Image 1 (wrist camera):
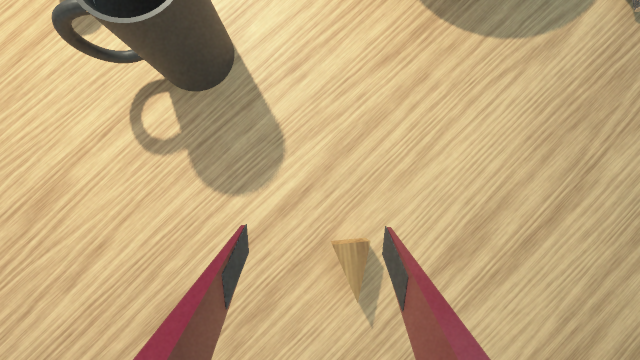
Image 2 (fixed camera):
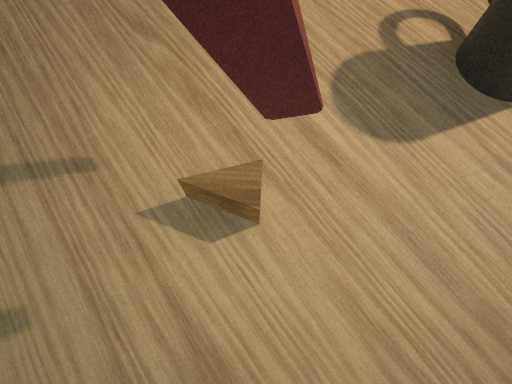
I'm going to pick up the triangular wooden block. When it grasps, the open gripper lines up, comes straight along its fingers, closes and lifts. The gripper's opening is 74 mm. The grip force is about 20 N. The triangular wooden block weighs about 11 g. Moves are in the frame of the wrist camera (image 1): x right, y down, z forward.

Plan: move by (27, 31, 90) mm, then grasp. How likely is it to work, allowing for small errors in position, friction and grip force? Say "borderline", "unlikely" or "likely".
likely

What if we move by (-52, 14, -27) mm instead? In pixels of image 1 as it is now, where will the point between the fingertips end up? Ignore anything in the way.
(200, 281)

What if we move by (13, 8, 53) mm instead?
(334, 235)
